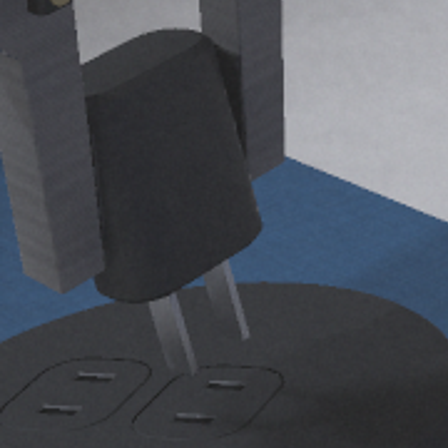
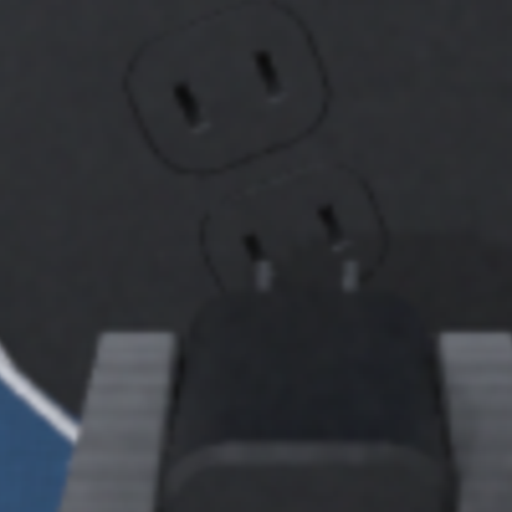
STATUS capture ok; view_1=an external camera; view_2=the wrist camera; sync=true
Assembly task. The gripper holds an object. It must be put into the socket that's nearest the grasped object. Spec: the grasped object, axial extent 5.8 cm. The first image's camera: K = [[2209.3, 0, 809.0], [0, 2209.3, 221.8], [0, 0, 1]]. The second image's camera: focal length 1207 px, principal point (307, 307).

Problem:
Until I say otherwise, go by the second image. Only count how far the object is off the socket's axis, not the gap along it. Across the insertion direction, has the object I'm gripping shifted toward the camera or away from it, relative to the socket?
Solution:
It has shifted away from the camera.

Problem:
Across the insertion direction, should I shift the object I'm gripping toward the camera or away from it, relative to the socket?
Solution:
I should shift it toward the camera.

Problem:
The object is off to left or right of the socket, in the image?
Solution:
Right

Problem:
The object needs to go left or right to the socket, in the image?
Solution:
Left

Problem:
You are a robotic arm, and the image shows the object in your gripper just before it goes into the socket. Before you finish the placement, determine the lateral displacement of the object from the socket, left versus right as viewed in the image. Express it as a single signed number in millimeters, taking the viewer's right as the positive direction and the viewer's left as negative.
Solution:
+1.0 mm

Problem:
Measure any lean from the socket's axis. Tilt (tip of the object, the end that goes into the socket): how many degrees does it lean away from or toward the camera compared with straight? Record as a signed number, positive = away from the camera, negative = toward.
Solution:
3°

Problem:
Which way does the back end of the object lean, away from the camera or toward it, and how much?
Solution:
Toward the camera, 3 degrees.

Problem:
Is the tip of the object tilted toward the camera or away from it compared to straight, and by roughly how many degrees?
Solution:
Away from the camera, 3°

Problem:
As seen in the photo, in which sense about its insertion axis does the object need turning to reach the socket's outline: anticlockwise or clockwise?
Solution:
anticlockwise

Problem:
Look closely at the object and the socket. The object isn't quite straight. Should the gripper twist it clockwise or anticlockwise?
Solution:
anticlockwise

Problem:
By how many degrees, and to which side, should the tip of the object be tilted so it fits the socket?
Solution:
5° to the left

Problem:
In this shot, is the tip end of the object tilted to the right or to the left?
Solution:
It's tilted to the right.
